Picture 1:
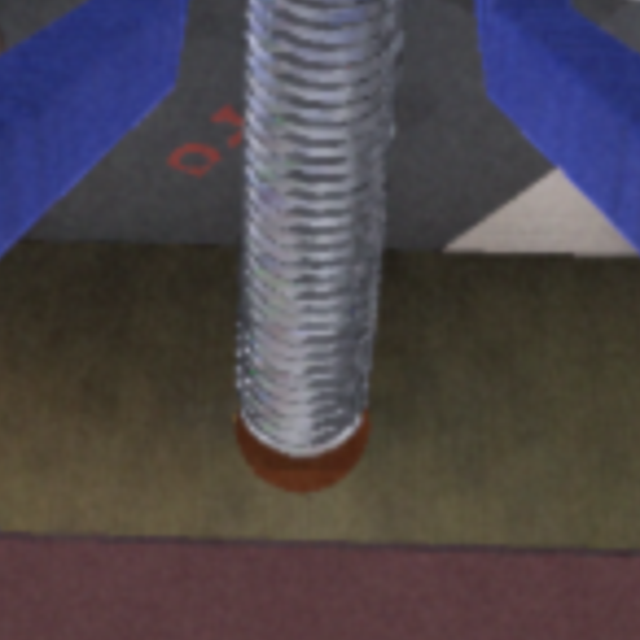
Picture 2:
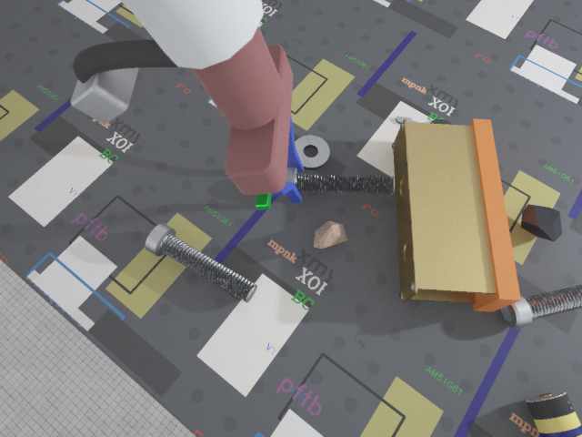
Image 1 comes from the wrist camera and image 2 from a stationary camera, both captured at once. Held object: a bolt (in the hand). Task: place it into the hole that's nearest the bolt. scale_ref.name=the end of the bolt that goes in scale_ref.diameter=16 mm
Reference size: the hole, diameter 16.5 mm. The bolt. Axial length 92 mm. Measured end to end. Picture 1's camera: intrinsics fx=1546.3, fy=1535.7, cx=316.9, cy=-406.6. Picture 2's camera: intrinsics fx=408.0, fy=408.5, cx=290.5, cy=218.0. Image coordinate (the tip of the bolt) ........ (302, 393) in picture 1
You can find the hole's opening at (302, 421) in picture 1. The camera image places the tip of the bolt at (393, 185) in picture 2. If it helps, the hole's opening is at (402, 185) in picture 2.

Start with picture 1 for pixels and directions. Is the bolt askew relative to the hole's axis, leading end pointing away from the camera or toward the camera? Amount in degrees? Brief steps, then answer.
Leading end at (302, 393)
50 mm back along its center line: (319, 110)
If it were straight, that would be at (302, 159)
The difference has a component of 51.0 px away from the camera
At about 8.77 px/mm, that's 51.0 / 8.77 = 5.8 mm
Its tail end leans asin(5.8 / 50) = 7° that way, so its leading end points toward the camera
=> Toward, 7°
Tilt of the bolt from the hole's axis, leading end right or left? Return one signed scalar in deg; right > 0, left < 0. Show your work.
Leading end at (302, 393)
50 mm back along its center line: (319, 110)
If it were straight, that would be at (302, 159)
The difference has a component of 17.7 px right
At about 9.9 px/mm, that's 17.7 / 9.9 = 1.8 mm
Its tail end leans asin(1.8 / 50) = 2° that way, so its leading end points left
=> -2
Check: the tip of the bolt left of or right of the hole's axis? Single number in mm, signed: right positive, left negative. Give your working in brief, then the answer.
Leading end at (302, 393), hole at (302, 421)
Gap along the axis ≈ 6.9 mm
Pushed straight in, it lands at (302, 420)
Its miss has a component of 0.3 px left
Scale that way ≈ 8.19 px/mm
Offset = 0.3 / 8.19 = 0.0 mm
=> 0.0
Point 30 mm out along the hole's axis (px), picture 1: (302, 296)
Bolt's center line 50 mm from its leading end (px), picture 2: (332, 183)
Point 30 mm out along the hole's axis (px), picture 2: (365, 183)
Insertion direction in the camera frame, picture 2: [1.00, 0.06, -0.01]
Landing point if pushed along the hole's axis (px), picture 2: (402, 186)
